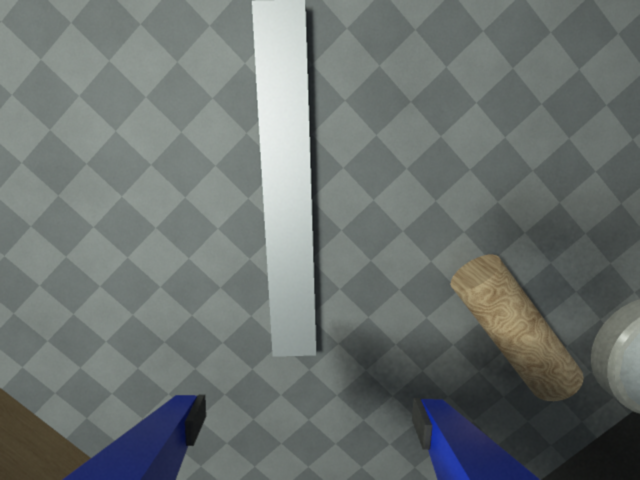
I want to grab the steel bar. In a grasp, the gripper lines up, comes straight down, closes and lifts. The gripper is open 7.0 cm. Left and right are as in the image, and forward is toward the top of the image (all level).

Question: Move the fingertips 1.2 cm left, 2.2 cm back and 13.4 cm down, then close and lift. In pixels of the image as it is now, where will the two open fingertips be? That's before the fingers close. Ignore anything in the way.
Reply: (245, 311) and (345, 313)

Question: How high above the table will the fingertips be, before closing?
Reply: 1.9 cm

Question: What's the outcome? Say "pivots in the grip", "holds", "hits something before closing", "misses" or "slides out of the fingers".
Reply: misses
